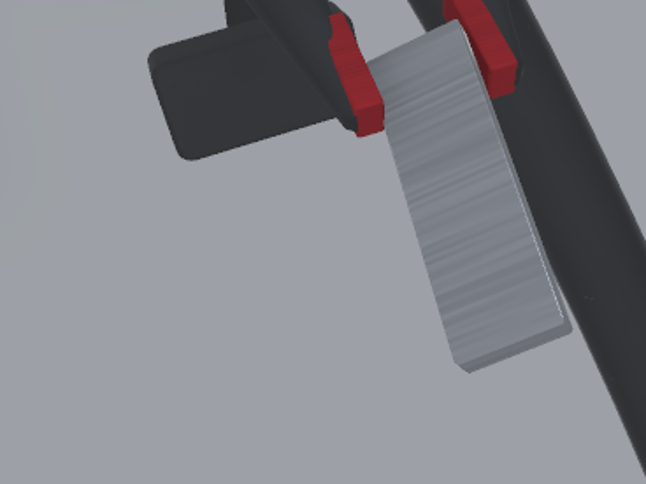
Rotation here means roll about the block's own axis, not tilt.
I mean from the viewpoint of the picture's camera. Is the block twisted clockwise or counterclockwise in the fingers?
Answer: counterclockwise

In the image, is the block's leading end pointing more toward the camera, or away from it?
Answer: toward
